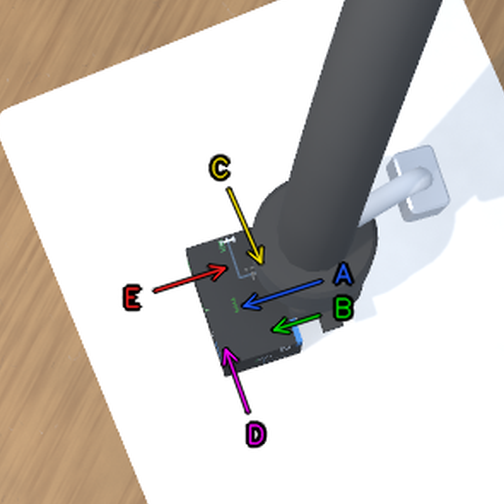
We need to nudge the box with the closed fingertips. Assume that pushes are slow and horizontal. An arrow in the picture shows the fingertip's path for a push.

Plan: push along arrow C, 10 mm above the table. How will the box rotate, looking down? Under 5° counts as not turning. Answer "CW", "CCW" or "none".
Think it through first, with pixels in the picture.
The push goes from (228, 189) to (260, 262).
In the picture, it goes mostly down.
The center of mass is at (243, 301). Projected to the push's height, it's at (244, 306).
The push's line passes right of the center of mass.
Pushing down, right of the center of mass, turns it clockwise.
Answer: CW
